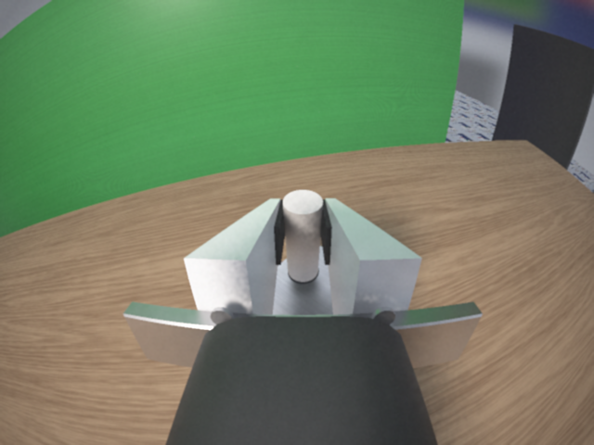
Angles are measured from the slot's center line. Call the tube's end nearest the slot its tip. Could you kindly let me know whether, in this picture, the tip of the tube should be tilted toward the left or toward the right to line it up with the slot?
The tip should be tilted toward the right.
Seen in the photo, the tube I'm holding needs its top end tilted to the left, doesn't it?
Yes
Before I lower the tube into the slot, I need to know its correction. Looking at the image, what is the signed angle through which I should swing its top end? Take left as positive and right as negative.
2°
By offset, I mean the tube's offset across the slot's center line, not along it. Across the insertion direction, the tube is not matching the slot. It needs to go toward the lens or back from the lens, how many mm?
Back from the lens, 4.2 mm.
